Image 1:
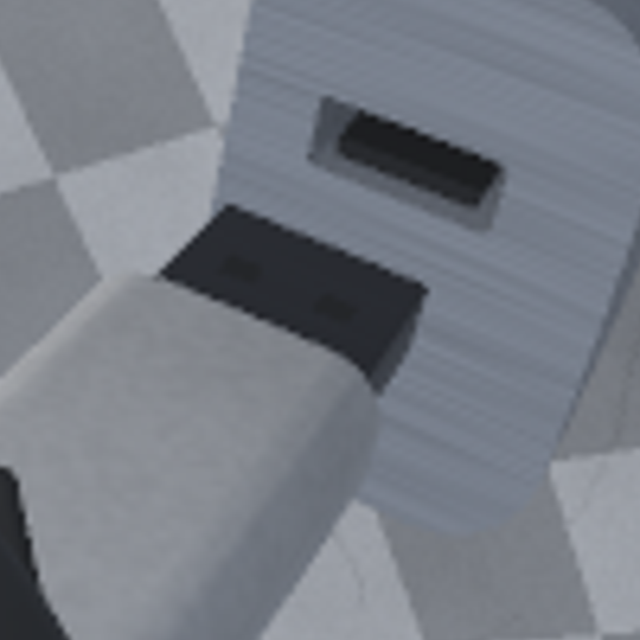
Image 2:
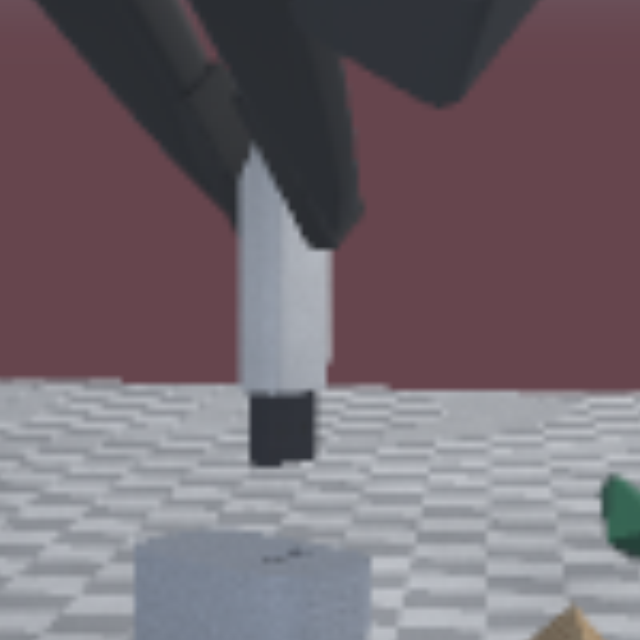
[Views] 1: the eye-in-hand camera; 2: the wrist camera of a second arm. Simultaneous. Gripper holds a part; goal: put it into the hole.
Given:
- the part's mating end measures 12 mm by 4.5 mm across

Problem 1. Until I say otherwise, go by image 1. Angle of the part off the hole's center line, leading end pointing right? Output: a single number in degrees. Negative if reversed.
0

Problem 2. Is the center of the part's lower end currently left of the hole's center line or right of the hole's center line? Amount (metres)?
0.000 m
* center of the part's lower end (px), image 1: (318, 276)
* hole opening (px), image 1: (405, 164)
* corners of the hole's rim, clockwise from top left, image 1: (321, 93), (509, 166), (488, 237), (306, 163)
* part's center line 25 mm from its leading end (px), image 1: (105, 532)
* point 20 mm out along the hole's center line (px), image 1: (287, 313)
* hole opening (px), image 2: (280, 554)
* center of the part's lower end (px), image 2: (282, 462)
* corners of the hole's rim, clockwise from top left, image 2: (244, 557), (294, 547), (316, 552), (265, 562)
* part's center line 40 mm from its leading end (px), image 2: (286, 214)
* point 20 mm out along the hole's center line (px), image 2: (282, 436)
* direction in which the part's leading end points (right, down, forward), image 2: [-0.01, 0.96, 0.27]
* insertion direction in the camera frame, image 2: [-0.01, 0.96, 0.27]
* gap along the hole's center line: 0.016 m
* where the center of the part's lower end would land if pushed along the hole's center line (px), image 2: (280, 555)
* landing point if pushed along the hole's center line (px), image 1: (406, 164)
